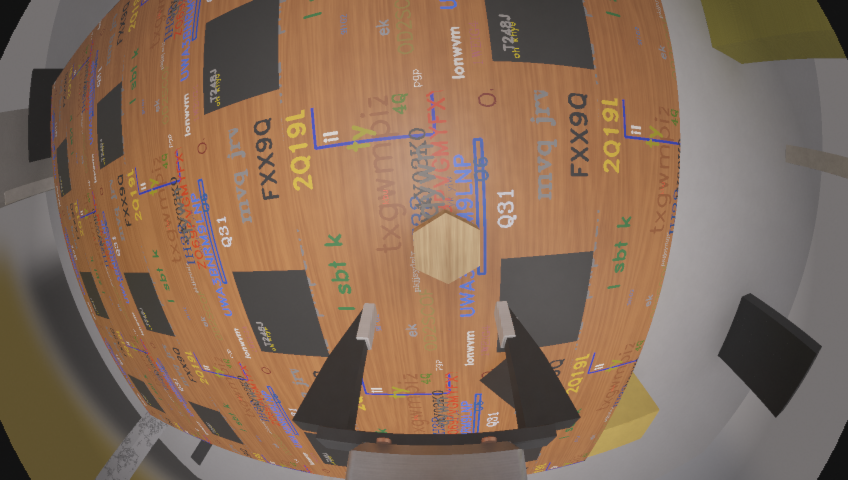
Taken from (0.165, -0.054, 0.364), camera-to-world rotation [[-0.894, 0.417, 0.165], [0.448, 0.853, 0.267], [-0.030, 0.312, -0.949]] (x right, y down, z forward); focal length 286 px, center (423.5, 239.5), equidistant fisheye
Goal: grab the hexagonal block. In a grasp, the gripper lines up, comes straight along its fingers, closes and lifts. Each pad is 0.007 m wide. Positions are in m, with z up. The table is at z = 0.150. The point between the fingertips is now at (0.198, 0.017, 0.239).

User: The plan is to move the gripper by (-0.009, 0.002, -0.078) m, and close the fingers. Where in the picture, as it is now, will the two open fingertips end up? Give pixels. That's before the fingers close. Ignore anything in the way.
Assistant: (406, 252) and (486, 251)

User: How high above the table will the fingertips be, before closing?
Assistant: 0.012 m

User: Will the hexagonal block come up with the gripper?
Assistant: Yes
